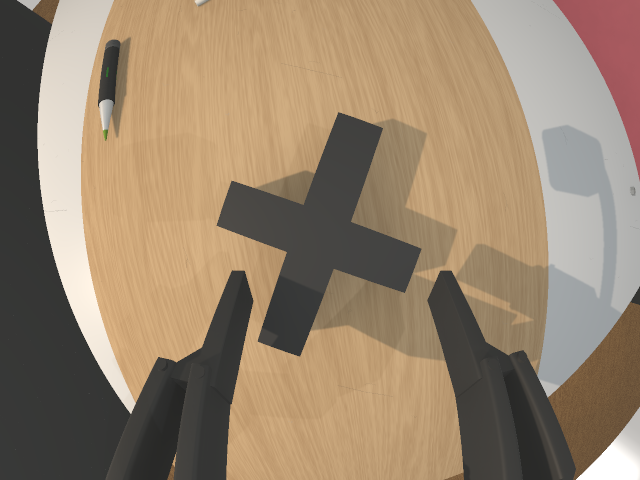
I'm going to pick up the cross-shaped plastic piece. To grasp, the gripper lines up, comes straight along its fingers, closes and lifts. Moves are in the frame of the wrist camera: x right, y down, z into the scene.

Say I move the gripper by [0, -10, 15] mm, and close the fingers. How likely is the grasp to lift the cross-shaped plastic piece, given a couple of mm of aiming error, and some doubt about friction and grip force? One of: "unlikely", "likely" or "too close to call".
too close to call
